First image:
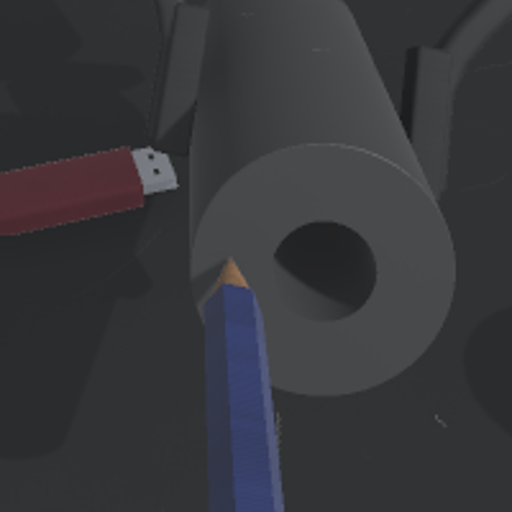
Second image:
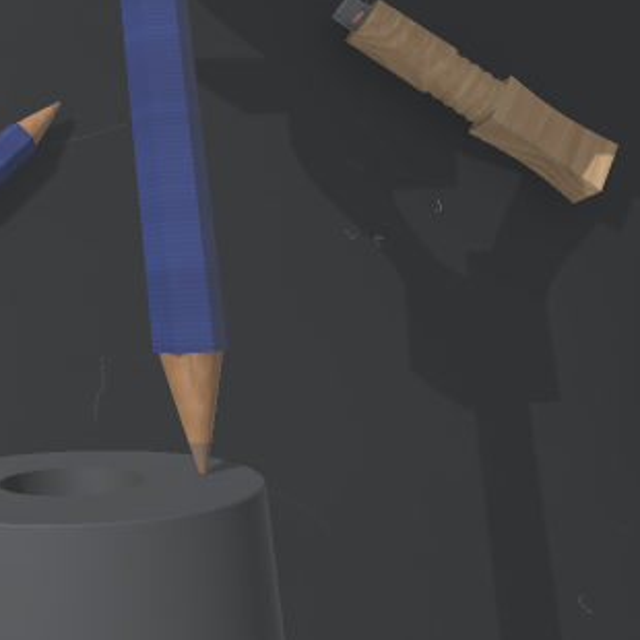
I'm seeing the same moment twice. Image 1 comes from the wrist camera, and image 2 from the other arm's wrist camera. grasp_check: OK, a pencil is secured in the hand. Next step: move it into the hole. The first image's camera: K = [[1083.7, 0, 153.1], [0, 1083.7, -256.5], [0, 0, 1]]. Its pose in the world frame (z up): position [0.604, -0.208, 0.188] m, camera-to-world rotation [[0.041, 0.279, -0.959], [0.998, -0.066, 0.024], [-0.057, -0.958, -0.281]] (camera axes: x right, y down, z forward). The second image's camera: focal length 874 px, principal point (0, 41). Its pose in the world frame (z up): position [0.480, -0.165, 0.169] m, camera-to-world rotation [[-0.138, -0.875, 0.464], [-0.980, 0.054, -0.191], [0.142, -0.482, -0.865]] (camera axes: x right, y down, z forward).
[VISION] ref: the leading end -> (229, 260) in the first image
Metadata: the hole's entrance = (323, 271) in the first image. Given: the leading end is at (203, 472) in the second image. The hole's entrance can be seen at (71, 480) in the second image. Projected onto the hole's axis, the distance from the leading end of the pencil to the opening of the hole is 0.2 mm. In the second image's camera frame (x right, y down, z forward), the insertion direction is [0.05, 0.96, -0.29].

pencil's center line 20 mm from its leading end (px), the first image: (236, 352)
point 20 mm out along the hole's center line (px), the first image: (344, 366)
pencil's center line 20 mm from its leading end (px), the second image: (181, 265)
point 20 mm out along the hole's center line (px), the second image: (58, 273)
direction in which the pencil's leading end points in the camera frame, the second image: [0.05, 0.96, -0.29]
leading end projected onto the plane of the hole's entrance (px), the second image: (203, 474)
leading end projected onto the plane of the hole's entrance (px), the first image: (229, 259)

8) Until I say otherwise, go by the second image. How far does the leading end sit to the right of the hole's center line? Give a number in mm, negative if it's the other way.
13

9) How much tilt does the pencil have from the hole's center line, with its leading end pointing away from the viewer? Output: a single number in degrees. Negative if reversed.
0
